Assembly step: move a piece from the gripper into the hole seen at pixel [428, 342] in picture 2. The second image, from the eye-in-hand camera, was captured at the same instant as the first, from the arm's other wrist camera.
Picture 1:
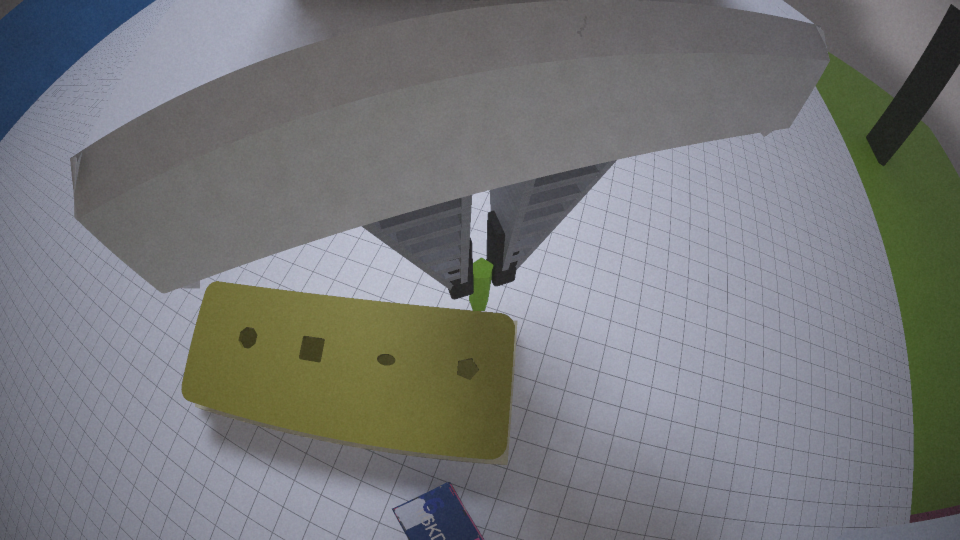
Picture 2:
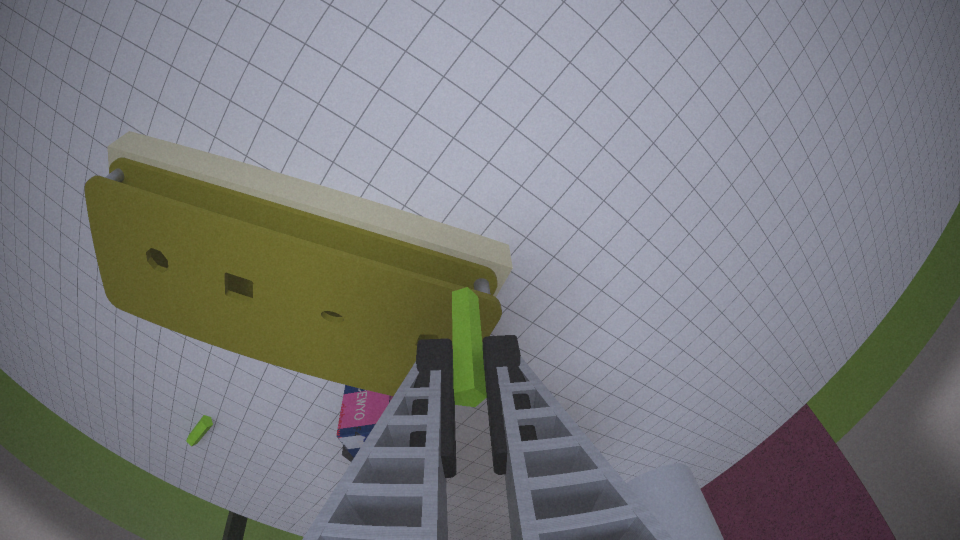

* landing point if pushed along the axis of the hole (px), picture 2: [463, 287]
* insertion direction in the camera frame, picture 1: [-0.03, 0.41, 0.91]

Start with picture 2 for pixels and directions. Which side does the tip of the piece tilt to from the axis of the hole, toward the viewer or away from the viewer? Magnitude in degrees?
0.0°
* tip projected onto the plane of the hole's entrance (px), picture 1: [478, 307]

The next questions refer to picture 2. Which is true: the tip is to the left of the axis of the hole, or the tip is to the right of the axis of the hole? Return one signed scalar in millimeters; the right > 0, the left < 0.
10.3

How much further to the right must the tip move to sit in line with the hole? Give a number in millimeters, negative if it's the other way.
-10.3
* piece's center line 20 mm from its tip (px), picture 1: [480, 283]
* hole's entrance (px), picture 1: [467, 368]
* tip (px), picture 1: [478, 303]

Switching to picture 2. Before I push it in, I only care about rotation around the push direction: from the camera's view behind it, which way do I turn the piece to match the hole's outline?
Clockwise
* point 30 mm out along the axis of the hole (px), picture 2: [426, 424]
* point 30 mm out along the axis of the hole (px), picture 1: [467, 351]
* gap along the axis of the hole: 4.3 mm
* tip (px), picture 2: [463, 297]

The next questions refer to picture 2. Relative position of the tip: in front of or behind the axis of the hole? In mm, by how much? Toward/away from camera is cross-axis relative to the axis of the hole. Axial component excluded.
in front, 22.8 mm

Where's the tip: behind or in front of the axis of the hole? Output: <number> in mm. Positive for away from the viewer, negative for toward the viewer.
-22.8
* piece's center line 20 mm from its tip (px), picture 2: [466, 353]

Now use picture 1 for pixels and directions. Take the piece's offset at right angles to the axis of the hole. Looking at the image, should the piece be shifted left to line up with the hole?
Yes

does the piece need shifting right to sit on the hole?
no
